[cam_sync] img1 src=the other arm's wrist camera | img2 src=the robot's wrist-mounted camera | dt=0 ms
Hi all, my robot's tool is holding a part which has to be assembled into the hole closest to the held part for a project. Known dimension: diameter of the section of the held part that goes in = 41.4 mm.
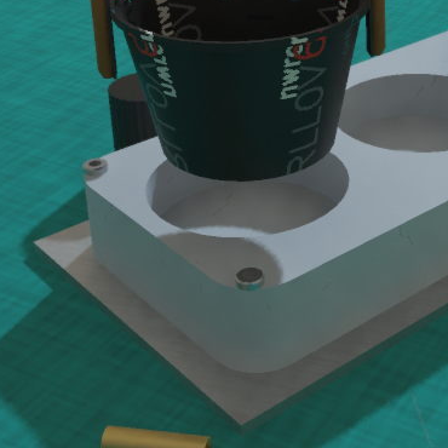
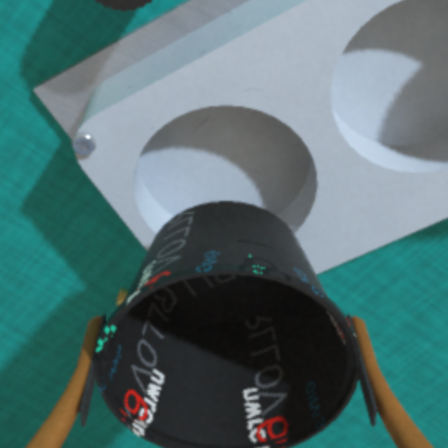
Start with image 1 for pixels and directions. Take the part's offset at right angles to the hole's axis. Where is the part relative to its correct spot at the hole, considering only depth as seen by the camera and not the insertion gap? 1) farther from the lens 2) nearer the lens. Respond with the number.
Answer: 2
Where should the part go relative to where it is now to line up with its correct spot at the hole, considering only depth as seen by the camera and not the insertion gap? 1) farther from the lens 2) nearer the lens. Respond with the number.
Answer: 1
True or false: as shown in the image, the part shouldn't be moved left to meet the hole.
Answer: False
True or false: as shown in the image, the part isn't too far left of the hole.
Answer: True
